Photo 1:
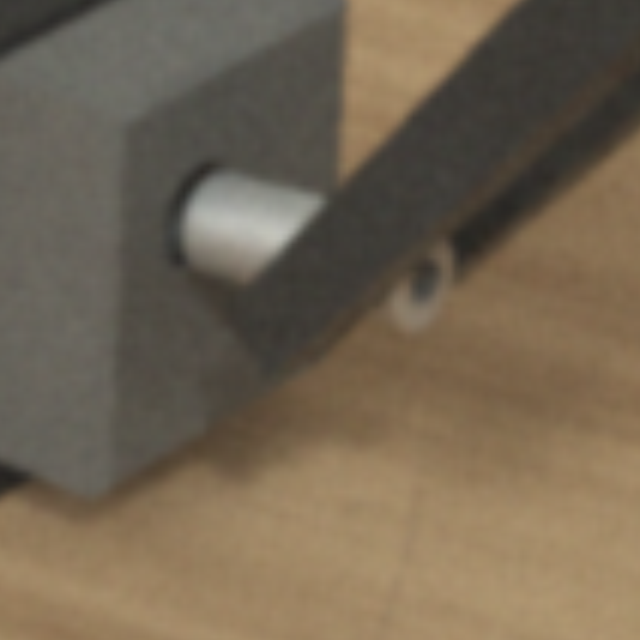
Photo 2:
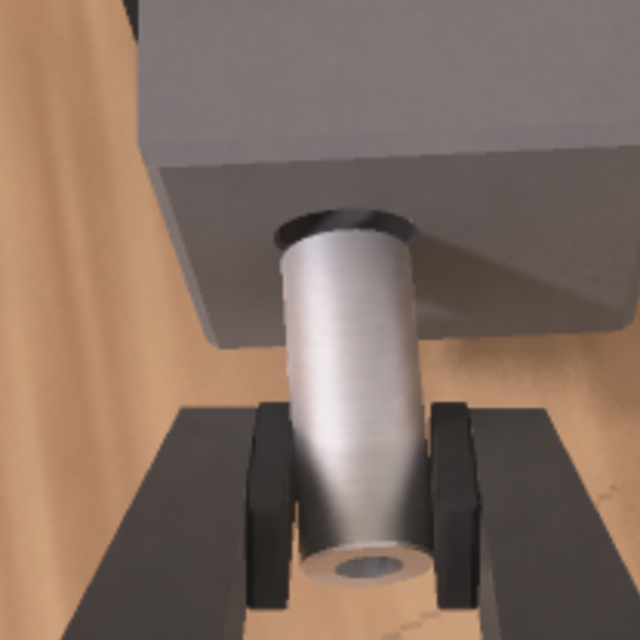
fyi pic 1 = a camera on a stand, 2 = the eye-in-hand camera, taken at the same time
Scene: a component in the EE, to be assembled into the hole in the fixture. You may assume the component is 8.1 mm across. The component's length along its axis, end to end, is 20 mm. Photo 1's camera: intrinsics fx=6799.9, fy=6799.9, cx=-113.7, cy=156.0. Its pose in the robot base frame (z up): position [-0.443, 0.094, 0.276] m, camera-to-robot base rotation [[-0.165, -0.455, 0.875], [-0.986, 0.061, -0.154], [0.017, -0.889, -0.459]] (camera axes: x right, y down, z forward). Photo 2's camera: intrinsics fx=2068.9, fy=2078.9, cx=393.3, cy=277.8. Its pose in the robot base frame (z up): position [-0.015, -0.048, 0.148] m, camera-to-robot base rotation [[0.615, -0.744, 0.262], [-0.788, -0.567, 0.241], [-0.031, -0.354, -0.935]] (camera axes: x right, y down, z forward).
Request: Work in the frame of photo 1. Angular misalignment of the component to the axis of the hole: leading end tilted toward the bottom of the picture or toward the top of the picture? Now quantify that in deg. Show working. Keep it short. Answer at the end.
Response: Leading end at [213, 221]
10 mm back along its center line: [318, 251]
If it were straight, that would be at [314, 262]
The difference has a component of 11.2 px toward the top of the picture
At about 12.86 px/mm, that's 11.2 / 12.86 = 0.9 mm
Its back end leans asin(0.9 / 10) = 5° that way, so its leading end points toward the bottom of the picture
So: 5 degrees down
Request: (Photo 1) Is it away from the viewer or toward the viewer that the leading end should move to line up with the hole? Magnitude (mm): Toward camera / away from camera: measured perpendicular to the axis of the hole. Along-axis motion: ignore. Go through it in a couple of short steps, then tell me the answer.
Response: Photo 1: leading end at [213, 221], hole at [199, 215]
Photo 2: leading end at [346, 258], hole at [347, 237]
Let g be the gap along the axis, d the offset away from photo 1's camera, and s the offset downward in photo 1
s ≈ 0.0 mm
In photo 1 it looks 1.2 mm out along the axis: 0.85 g + 0.53 d = 1.2
In photo 2 it looks -0.1 mm across the axis (right is positive): 0.86 d - 0.51 s = -0.1
Solving: g = 1.5 mm, d = -0.1 mm
So: 0.1 mm away
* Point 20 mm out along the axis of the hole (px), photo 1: [404, 297]
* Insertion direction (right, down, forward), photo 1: [-0.76, -0.31, 0.57]
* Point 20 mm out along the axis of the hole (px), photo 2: [356, 551]
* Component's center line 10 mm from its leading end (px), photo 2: [357, 408]
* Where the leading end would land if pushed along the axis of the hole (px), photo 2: [345, 237]
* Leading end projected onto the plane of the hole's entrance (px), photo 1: [199, 216]
